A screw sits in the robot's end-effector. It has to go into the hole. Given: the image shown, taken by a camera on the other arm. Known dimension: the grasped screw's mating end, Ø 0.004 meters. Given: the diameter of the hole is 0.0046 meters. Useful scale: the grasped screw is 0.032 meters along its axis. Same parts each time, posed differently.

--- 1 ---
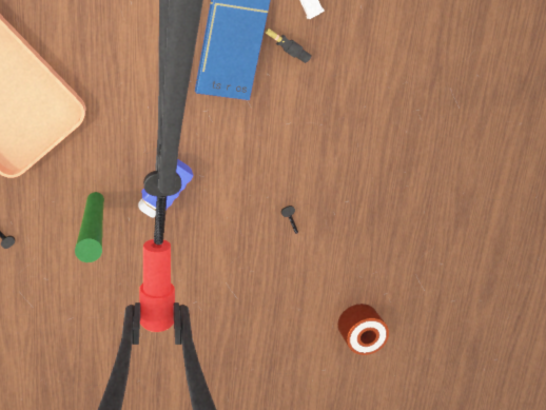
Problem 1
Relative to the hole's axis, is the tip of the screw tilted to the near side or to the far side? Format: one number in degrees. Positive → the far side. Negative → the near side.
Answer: +18.3

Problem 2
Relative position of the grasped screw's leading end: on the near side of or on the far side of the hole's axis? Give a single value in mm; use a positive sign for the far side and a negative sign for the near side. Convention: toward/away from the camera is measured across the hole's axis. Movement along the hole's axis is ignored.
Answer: +1.7

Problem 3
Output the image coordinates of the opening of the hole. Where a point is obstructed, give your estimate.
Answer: (157, 245)

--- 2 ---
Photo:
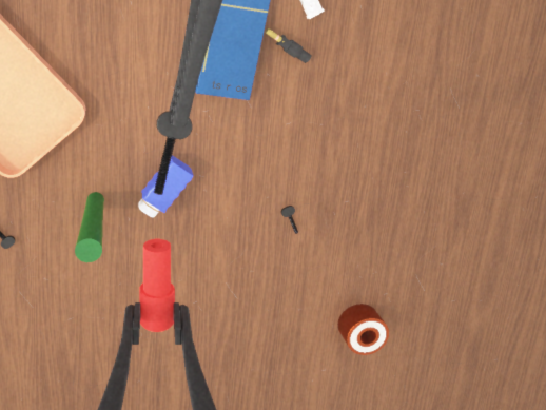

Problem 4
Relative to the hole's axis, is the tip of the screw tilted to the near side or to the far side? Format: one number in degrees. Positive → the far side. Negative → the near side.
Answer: -4.0

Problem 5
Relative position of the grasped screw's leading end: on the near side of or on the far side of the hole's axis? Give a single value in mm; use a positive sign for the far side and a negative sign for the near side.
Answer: 0.0

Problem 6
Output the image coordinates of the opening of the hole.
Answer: (157, 245)

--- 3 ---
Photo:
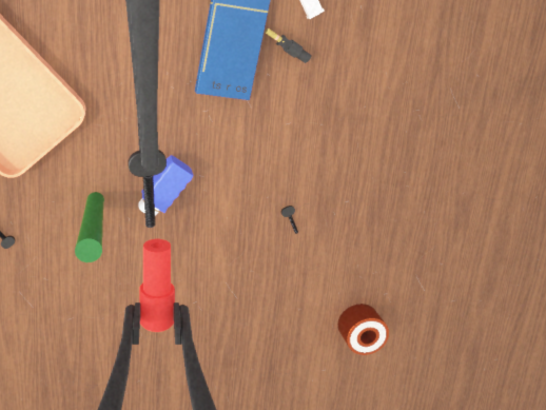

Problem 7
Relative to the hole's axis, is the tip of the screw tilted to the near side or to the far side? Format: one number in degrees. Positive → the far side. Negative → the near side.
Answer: +15.7

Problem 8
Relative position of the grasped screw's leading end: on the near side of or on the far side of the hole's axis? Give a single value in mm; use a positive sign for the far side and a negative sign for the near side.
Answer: -0.3

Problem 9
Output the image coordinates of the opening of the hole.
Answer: (157, 245)

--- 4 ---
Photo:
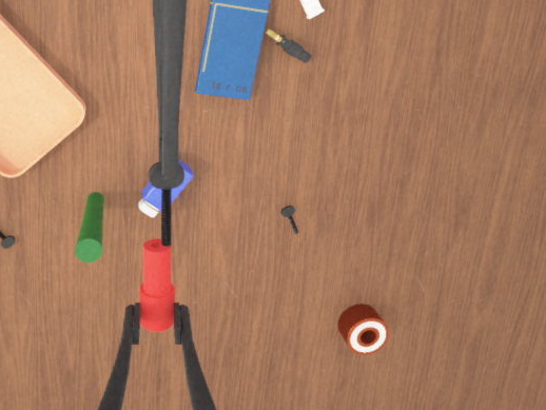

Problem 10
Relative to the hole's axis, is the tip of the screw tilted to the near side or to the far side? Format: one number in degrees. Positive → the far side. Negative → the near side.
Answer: 0.0

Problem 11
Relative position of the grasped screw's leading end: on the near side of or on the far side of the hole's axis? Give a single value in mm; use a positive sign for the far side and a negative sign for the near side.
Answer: +0.6

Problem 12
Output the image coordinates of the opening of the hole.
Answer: (157, 245)

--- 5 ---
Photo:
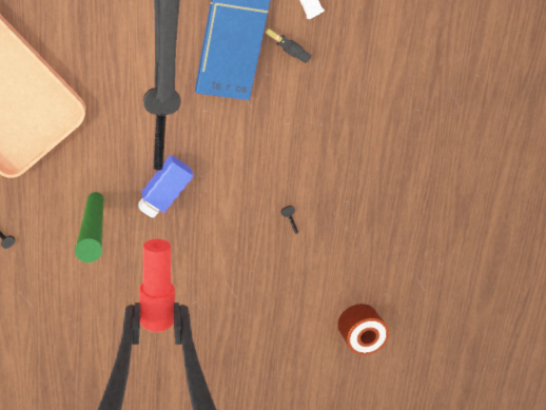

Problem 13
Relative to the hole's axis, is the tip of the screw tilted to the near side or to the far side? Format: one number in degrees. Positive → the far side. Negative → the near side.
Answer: +9.4

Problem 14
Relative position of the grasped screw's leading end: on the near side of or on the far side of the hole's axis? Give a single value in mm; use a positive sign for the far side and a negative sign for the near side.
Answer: 0.0

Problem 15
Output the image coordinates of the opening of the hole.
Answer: (157, 245)

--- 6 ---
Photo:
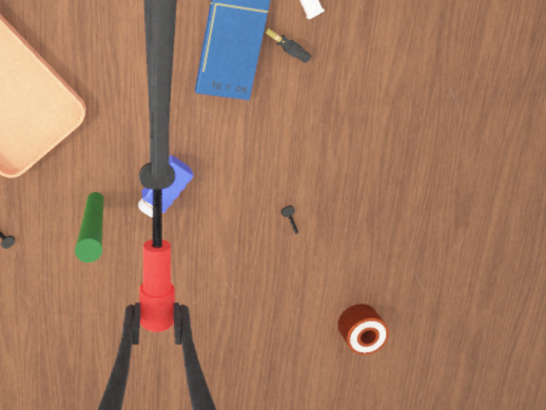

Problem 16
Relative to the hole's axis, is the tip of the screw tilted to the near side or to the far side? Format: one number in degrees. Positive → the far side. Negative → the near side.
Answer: 0.0

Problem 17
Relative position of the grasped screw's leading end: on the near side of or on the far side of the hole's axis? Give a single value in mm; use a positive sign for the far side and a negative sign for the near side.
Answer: 0.0

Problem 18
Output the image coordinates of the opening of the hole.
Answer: (157, 245)

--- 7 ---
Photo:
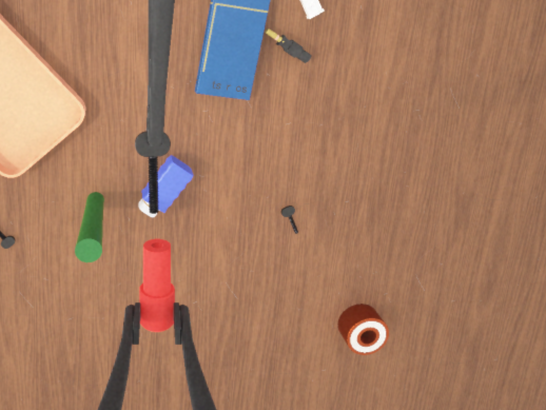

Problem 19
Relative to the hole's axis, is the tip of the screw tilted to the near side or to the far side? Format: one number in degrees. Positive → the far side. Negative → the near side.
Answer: -0.8

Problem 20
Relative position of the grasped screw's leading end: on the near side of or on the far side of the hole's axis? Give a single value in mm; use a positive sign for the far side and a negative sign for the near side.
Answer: +3.0

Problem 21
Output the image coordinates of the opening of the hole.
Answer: (157, 245)

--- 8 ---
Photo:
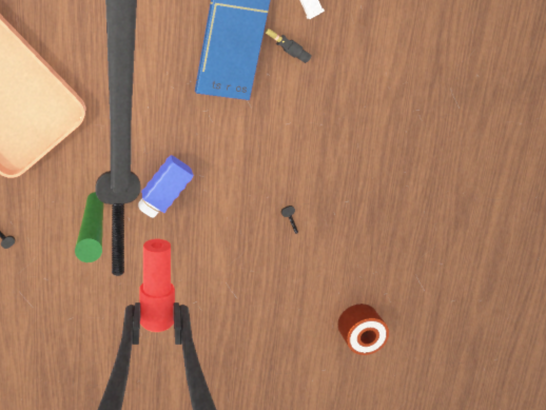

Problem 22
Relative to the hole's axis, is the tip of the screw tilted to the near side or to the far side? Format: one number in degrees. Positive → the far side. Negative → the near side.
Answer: 0.0

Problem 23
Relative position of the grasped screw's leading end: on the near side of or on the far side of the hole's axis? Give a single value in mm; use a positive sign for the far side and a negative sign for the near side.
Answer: -27.7

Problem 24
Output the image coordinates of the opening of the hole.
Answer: (157, 245)
